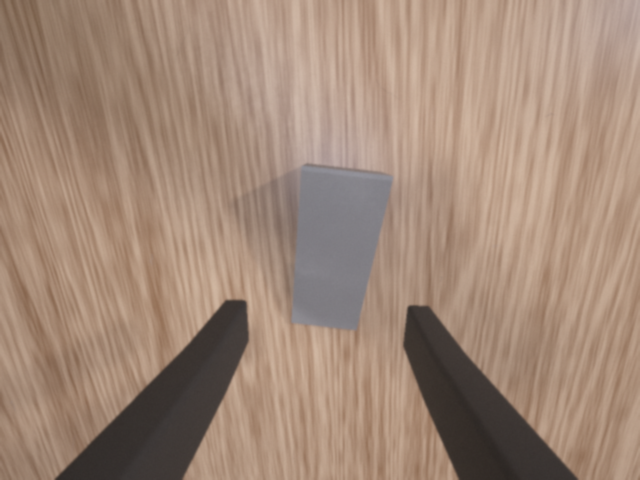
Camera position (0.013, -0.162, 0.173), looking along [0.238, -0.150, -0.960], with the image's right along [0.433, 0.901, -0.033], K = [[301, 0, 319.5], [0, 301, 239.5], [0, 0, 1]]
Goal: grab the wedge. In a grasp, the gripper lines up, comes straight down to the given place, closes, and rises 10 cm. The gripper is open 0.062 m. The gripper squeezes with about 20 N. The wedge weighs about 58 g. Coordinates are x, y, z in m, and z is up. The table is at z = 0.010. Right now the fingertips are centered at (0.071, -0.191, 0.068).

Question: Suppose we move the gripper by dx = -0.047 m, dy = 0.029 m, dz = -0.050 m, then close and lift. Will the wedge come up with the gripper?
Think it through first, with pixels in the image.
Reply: Open fingertips: (278, 173) and (401, 175)
Their height above the table: 0.009 m
Way in: clear.
The fingers overlap it by 0.022 m from their tips.
Width at the pads: 0.040 m
Once gripped, the pads press on it head-on.
Weight: about 58 g
Center of mass: (336, 234), 0.031 m horizontally from the middle of where it's gripped
The pads can hold that.
Answer: Yes.

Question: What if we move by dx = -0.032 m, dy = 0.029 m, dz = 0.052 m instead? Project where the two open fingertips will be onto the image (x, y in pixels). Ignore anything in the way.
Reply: (227, 279) and (552, 289)

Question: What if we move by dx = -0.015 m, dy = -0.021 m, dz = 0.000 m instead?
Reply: (183, 310) and (339, 315)
